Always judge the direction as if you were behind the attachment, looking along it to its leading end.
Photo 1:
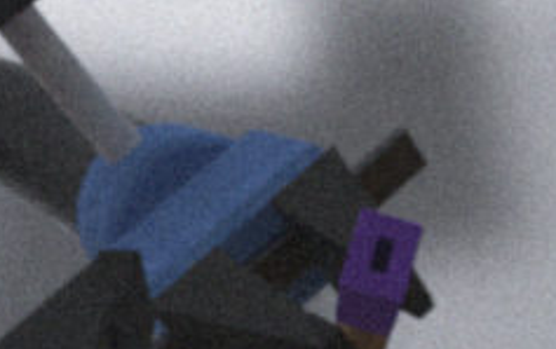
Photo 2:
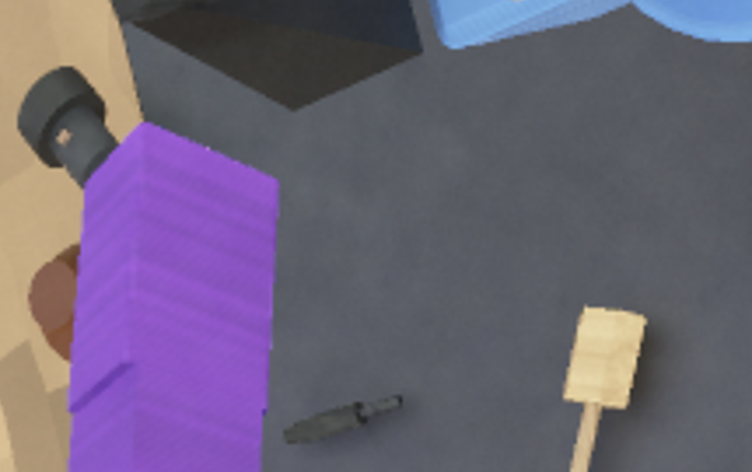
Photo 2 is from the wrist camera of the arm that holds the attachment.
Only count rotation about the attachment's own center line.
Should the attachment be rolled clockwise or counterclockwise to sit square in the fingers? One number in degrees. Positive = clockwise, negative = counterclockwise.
-30
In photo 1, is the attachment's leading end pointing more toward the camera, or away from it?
Toward
